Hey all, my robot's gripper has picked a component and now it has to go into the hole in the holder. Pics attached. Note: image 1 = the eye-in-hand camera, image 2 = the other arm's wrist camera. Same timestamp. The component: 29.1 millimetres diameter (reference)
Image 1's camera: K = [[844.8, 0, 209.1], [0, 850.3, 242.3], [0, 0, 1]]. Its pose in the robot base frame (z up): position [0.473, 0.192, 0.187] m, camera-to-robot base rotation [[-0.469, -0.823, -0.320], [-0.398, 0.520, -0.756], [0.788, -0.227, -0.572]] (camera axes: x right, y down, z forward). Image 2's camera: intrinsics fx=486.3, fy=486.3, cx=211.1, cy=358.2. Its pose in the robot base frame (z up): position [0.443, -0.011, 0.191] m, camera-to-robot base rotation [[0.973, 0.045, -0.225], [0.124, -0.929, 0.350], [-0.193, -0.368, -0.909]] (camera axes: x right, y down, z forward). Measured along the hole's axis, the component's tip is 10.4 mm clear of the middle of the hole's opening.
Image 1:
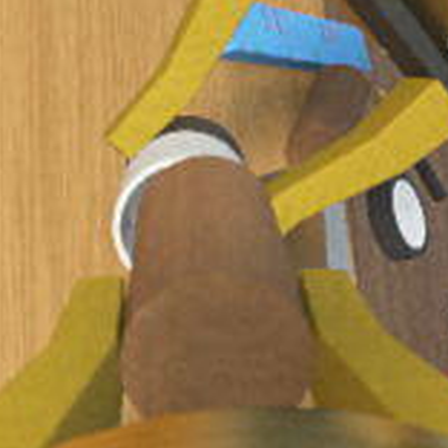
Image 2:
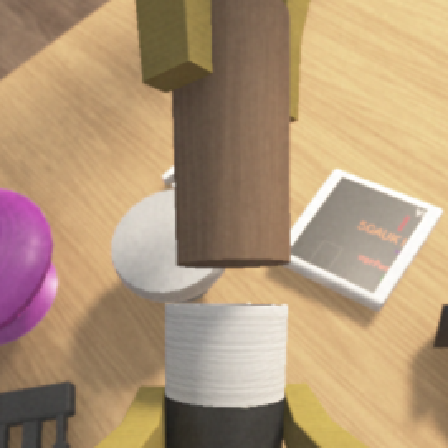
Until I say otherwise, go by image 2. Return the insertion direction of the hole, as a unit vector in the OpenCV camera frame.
[-0.01, 0.99, 0.13]
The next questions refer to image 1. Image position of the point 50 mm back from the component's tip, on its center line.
[215, 338]
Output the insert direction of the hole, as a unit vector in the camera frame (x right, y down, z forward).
[-0.03, -0.35, 0.94]
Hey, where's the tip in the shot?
[205, 221]
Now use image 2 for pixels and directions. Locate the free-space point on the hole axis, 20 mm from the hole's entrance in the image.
[227, 228]
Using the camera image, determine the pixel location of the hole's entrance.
[226, 304]
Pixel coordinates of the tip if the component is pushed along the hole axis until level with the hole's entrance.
[232, 305]
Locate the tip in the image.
[233, 264]
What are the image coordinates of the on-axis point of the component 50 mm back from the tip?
[230, 57]
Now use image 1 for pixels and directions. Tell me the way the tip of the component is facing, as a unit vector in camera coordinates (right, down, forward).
[-0.04, -0.39, 0.92]
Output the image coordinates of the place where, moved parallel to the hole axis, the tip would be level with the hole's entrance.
[204, 206]
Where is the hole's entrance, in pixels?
[187, 228]
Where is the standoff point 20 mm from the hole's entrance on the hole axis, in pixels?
[187, 261]
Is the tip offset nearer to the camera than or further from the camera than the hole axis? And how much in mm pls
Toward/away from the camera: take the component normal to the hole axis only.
nearer, 5 mm
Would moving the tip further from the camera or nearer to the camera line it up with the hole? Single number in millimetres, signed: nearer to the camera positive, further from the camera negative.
-5
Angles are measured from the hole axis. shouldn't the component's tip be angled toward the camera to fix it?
no
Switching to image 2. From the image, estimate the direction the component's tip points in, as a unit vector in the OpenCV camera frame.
[0.02, 0.99, 0.11]
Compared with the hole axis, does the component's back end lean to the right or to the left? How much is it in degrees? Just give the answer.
left, 2°
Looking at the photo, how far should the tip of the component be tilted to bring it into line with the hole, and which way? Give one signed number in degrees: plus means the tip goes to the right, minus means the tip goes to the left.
-2°
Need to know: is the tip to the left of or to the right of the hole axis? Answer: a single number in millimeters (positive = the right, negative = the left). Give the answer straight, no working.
+2
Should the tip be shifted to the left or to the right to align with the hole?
left
